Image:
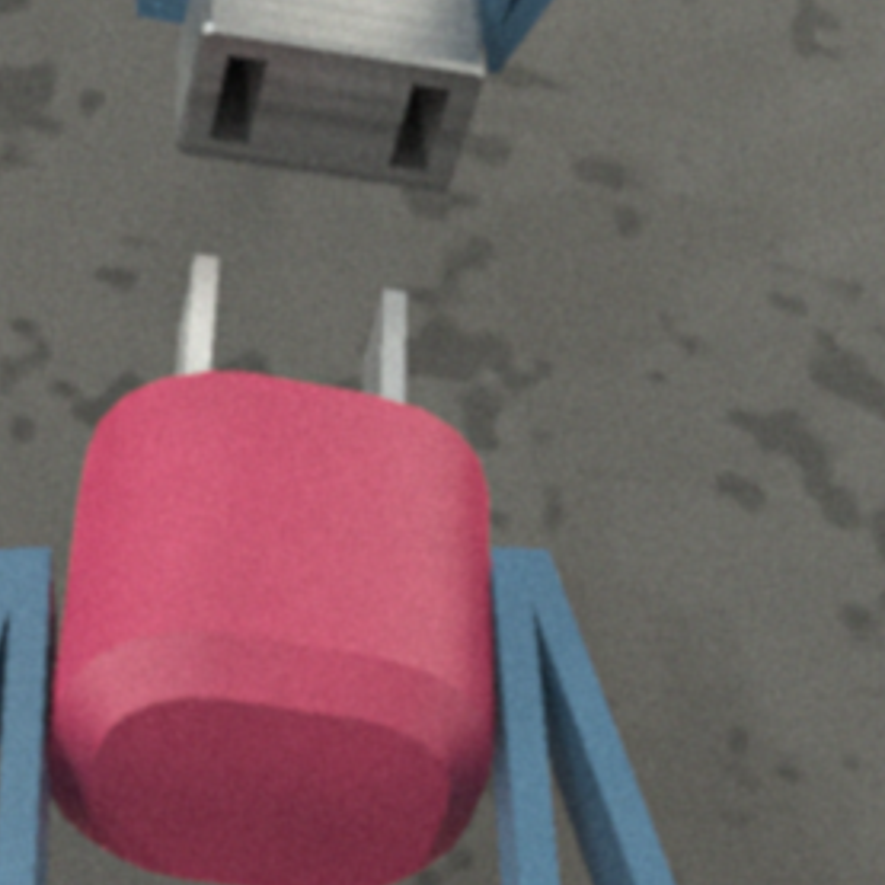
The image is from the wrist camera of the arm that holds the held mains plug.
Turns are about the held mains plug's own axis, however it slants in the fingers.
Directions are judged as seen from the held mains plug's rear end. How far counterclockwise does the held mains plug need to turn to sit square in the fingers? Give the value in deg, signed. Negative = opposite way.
+10
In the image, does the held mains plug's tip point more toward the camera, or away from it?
Away
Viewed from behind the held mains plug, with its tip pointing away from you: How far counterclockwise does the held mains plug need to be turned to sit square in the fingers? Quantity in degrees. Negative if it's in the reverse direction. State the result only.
+10
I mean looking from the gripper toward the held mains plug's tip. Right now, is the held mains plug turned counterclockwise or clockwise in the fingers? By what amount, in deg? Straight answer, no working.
10 deg clockwise
